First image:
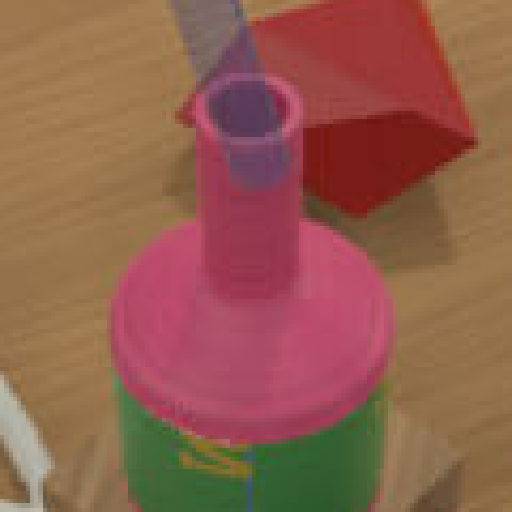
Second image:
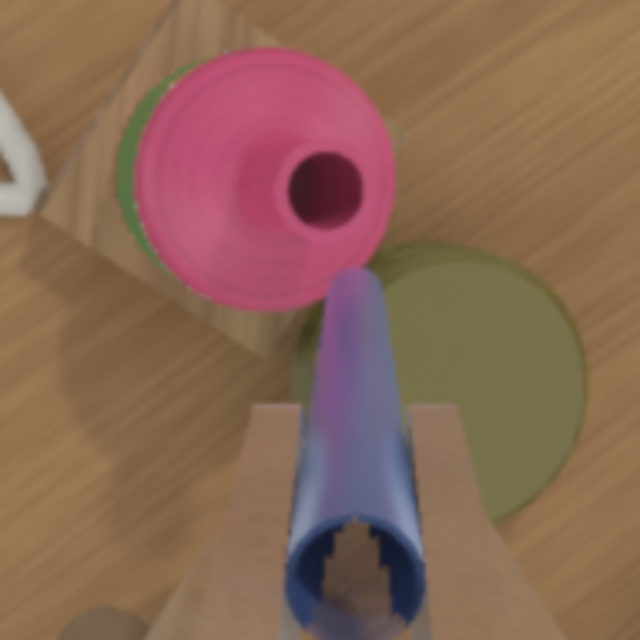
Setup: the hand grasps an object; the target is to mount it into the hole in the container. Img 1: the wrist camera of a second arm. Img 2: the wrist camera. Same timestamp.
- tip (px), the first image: (262, 169)
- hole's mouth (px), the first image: (248, 108)
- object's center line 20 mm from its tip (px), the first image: (221, 50)
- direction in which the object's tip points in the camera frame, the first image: [0.23, 0.57, 0.79]
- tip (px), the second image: (355, 294)
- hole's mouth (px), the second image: (326, 190)
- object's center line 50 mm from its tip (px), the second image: (355, 344)
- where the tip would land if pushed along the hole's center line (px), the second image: (349, 292)
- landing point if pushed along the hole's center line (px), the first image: (262, 186)
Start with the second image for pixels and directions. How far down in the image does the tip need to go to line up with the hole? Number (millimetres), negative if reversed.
-14.9
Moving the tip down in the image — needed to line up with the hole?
no
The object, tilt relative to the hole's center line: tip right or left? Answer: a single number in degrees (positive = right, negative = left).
14.3
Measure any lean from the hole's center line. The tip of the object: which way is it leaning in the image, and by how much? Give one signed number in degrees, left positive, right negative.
-14.3°
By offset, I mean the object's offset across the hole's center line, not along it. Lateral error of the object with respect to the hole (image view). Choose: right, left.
Right
